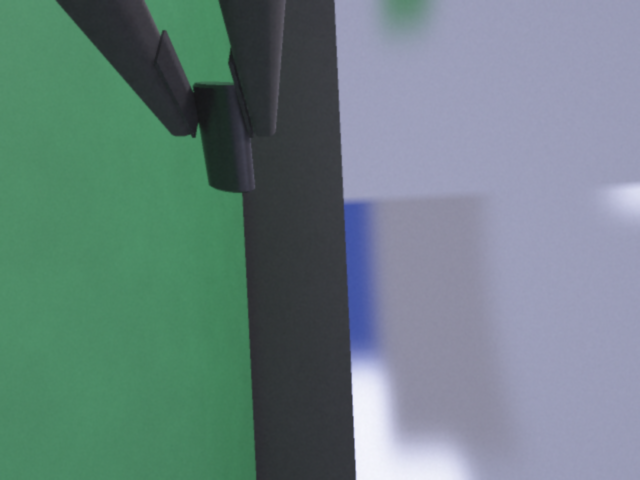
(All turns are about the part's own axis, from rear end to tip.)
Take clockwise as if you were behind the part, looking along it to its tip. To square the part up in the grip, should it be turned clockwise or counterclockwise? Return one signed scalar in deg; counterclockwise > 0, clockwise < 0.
+22
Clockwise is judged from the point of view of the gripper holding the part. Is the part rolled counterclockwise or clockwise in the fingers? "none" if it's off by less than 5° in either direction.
Clockwise
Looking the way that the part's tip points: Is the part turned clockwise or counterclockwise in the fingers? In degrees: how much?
Clockwise, 22°
